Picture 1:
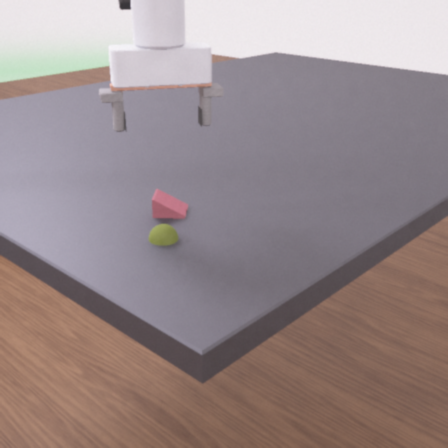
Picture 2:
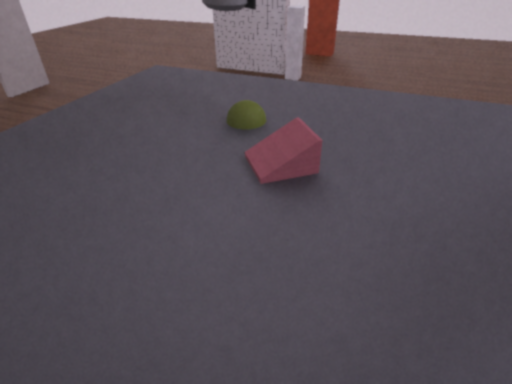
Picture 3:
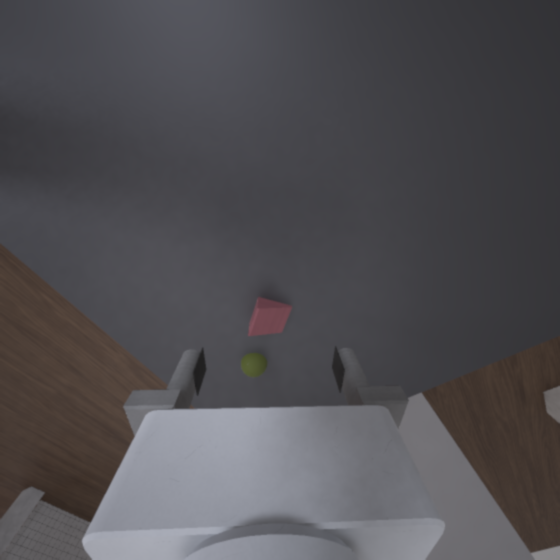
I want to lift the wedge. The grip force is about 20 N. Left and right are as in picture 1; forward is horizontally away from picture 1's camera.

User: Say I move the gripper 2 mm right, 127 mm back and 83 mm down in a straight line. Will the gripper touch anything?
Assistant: No.
